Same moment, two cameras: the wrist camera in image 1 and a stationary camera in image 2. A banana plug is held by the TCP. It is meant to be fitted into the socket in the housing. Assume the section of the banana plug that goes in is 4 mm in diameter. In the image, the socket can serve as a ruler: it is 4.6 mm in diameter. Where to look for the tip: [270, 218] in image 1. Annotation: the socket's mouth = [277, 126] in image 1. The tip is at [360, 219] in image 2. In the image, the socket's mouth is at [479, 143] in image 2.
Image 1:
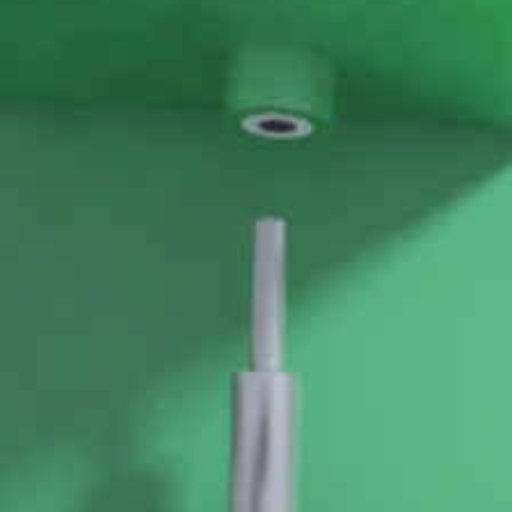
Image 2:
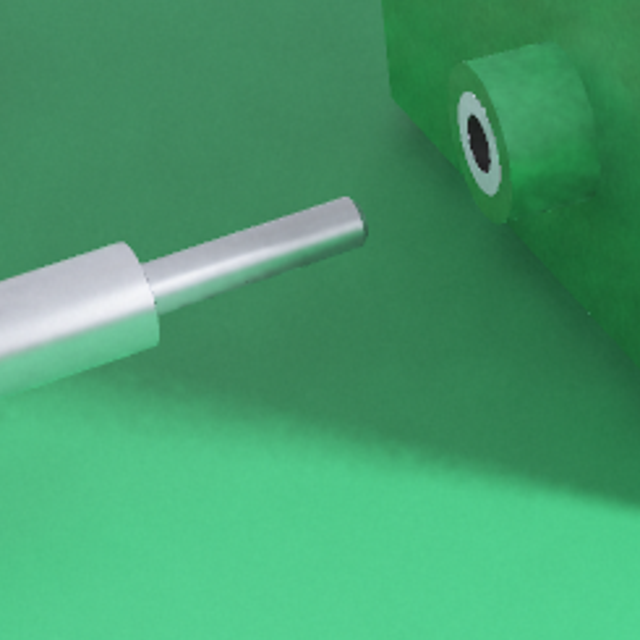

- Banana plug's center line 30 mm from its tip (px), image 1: [263, 482]
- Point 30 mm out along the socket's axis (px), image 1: [257, 389]
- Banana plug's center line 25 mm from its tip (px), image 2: [48, 324]
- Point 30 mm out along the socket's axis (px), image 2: [99, 242]
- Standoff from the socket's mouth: 9.9 mm
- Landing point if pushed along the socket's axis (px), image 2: [482, 187]
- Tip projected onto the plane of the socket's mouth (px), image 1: [276, 136]
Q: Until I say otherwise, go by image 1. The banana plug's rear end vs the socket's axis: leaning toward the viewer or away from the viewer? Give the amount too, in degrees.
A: Away, 2°
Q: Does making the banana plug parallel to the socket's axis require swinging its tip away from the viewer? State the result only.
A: Yes
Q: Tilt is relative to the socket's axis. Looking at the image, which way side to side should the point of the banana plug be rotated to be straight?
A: Right
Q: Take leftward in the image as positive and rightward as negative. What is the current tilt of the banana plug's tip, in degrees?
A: 3°
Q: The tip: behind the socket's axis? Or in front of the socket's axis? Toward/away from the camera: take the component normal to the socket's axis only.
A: Behind
